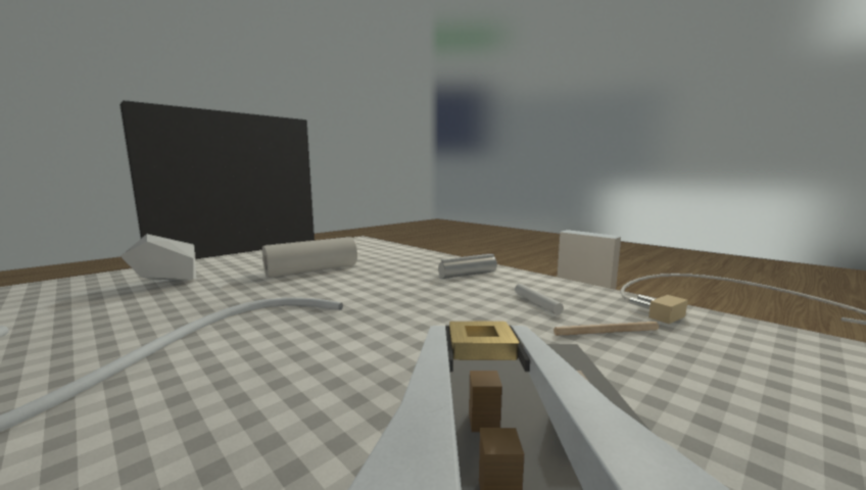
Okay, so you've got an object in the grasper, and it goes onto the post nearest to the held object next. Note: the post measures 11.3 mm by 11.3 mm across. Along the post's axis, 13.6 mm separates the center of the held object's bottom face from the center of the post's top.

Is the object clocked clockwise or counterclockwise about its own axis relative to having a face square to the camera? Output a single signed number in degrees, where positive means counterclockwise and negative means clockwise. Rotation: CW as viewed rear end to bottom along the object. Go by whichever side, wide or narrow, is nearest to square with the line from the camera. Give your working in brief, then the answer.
Across its bottom, its midline runs from (450, 347) to (511, 347)
Square to the camera, that would run from (450, 345) to (512, 349)
So it's rolled about 8° counterclockwise
So: 8
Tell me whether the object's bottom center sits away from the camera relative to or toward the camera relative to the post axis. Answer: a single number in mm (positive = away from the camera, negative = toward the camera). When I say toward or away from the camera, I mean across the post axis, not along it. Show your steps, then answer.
Bottom at (480, 347), post at (485, 378)
Gap along the axis ≈ 13.6 mm
Pushed straight on, it lands at (480, 379)
Its miss has a component of 1.9 px toward the camera
Scale that way ≈ 1.4 px/mm
Offset = 1.9 / 1.4 = 1.4 mm
So: -1.4
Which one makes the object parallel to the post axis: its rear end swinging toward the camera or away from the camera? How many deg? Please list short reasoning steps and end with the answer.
If it were straight, the object would be seen about 64° from end-on
It's seen about 68° from end-on
Its rear end leans 68 - 64 = 4° away from the camera, so its bottom points toward the camera
So: toward, 4°
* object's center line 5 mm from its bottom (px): (481, 334)
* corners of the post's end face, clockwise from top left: (469, 370), (497, 370), (502, 386), (472, 386)
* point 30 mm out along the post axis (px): (487, 305)
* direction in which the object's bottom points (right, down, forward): [-0.01, 0.99, 0.12]
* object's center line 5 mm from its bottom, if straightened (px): (481, 335)
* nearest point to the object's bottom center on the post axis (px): (486, 346)
